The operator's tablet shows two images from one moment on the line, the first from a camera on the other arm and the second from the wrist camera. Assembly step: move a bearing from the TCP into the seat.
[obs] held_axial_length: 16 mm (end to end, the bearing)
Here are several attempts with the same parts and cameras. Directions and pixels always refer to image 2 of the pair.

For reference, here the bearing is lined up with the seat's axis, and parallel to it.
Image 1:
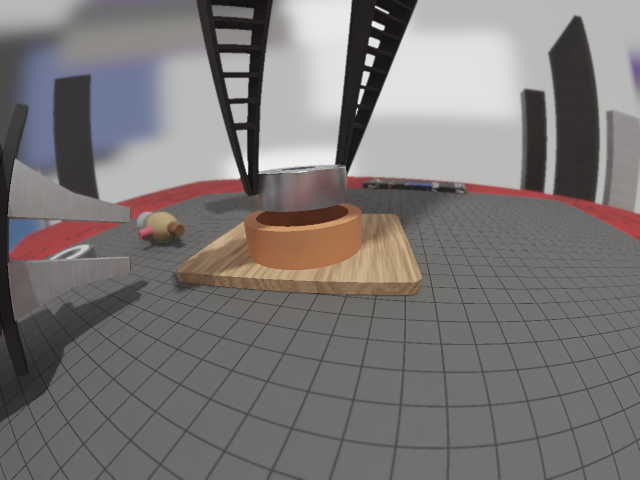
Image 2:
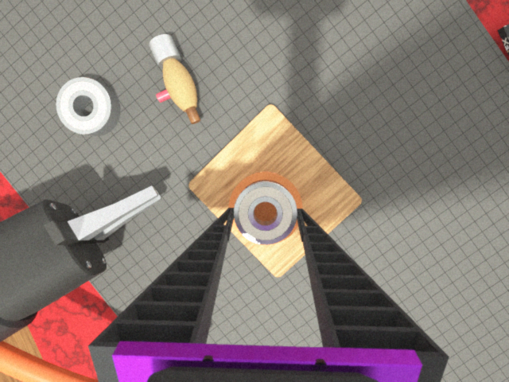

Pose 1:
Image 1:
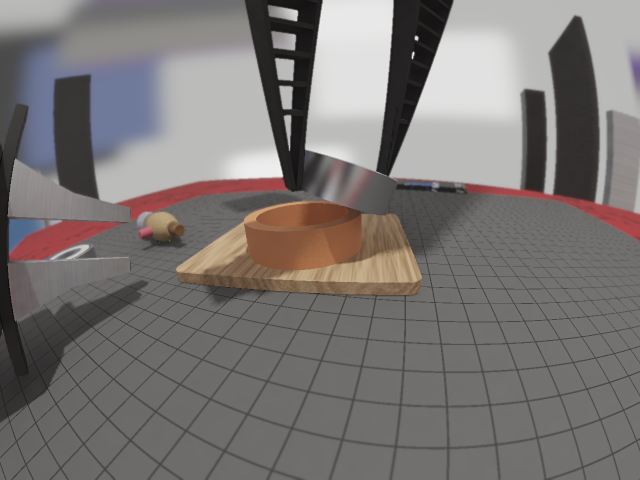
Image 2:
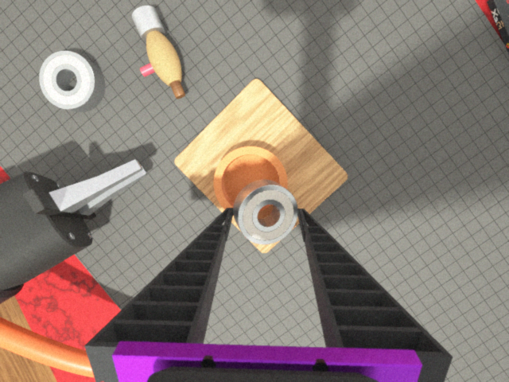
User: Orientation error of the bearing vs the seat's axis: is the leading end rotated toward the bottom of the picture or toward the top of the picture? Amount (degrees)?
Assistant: Up, 10°

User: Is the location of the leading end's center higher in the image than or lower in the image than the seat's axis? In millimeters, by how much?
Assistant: Lower, 17.7 mm

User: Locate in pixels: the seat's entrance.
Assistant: [250, 183]

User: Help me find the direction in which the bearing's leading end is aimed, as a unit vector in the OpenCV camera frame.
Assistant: [-0.28, -0.28, 0.92]
